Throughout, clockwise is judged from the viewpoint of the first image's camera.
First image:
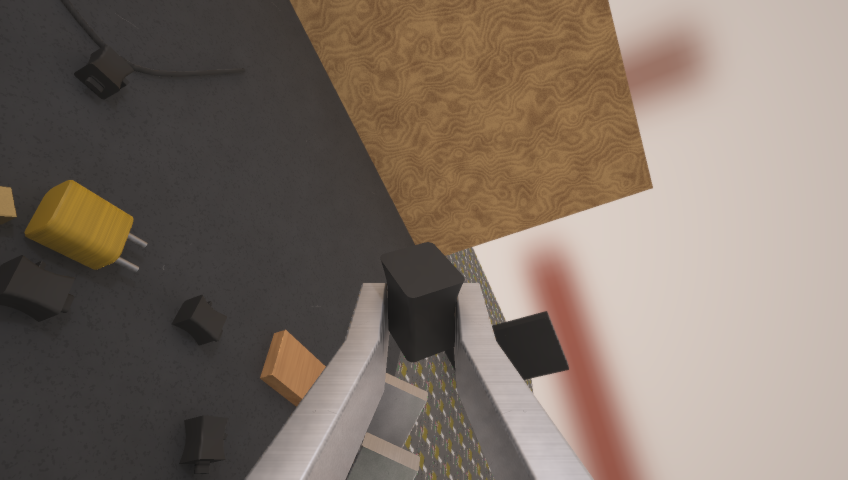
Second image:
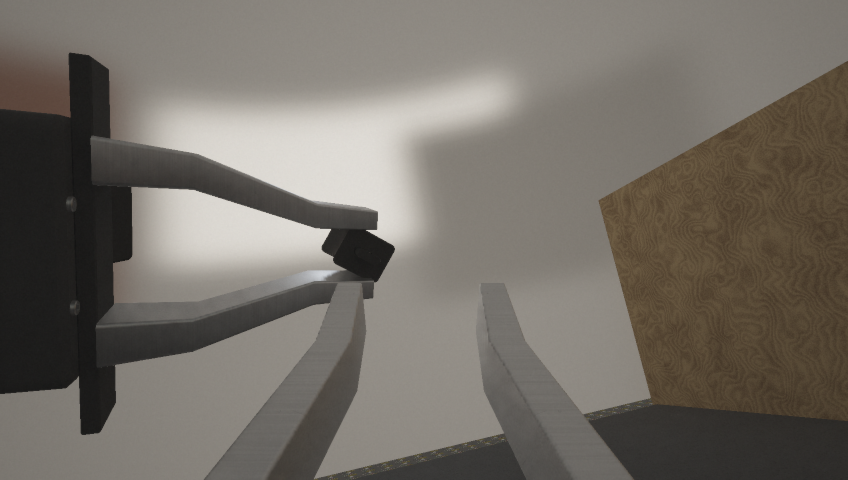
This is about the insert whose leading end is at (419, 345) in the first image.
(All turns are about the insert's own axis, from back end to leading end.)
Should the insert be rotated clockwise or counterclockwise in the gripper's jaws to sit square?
clockwise
